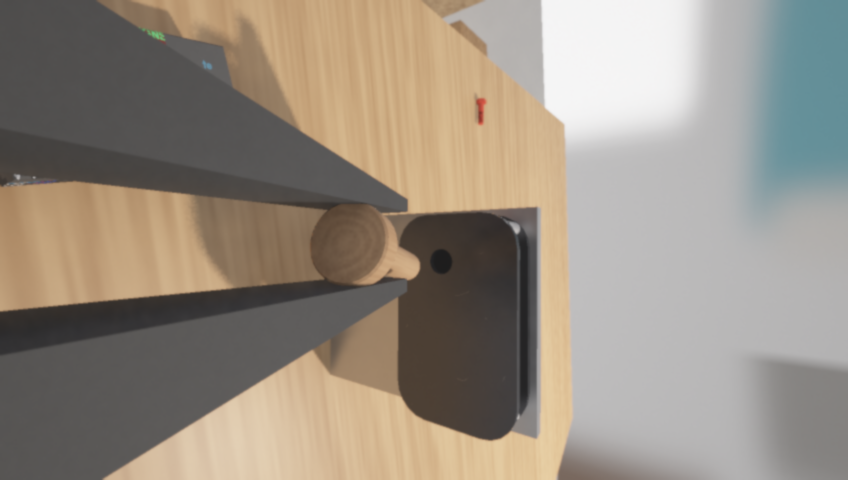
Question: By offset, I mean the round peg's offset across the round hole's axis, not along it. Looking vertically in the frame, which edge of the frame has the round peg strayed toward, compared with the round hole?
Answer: The bottom edge

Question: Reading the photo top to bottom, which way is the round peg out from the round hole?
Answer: Toward the bottom

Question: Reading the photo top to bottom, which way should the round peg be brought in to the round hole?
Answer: Toward the top

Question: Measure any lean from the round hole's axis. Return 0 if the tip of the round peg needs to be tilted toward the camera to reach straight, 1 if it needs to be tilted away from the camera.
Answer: 0

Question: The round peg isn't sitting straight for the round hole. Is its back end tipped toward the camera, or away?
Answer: Toward

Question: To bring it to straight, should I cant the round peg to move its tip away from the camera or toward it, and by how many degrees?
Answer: Tip toward the camera, 18.8°

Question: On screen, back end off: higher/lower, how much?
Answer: Higher, 8.5°
